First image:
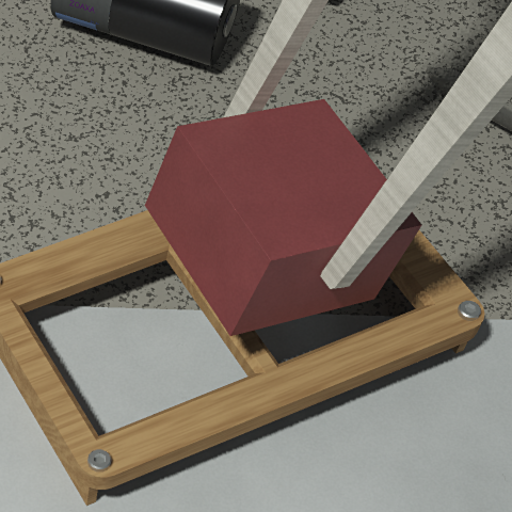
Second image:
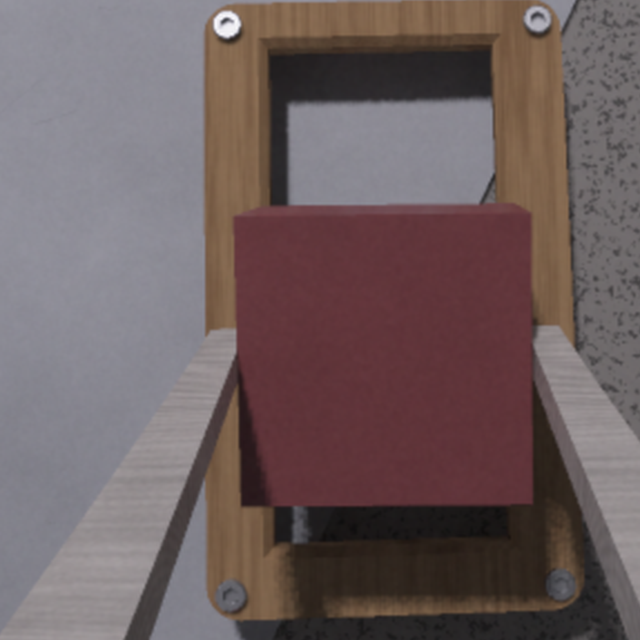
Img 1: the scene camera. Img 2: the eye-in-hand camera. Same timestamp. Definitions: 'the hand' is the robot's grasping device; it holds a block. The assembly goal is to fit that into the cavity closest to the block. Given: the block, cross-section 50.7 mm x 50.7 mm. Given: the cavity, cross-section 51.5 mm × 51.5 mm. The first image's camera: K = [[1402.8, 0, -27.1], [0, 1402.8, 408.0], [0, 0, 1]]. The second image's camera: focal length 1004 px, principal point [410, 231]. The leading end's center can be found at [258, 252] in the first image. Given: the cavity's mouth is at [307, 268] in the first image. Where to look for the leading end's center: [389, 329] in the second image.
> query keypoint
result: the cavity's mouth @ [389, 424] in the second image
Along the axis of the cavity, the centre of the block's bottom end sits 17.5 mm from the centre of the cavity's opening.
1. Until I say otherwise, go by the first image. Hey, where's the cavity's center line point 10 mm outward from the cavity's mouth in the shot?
[313, 247]
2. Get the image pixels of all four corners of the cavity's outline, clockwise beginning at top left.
[191, 237], [332, 185], [426, 301], [280, 360]
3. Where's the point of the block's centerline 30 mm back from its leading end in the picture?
[297, 179]
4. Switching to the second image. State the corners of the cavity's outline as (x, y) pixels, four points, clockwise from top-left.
[269, 309], [502, 303], [511, 542], [272, 549]
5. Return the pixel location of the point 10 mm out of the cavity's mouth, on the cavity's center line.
[389, 428]
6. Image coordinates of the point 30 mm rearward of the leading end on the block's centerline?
[384, 359]
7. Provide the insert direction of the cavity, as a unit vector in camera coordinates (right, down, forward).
[-0.02, 0.11, 0.99]
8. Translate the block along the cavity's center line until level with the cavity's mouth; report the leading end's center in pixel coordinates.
[389, 330]
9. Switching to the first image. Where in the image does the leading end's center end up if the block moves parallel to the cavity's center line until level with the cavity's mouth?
[248, 289]
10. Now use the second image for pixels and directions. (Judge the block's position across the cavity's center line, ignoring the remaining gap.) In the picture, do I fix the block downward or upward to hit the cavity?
Fix it downward in the picture.
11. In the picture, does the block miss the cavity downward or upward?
It misses upward in the picture.
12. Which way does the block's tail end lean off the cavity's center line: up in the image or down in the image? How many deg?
Down, 11 deg
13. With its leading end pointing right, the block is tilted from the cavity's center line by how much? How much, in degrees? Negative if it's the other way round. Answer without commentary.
+2
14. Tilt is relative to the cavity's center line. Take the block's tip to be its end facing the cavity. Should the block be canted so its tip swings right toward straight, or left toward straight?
Left
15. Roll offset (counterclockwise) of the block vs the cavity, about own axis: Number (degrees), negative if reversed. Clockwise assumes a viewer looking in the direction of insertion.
-1
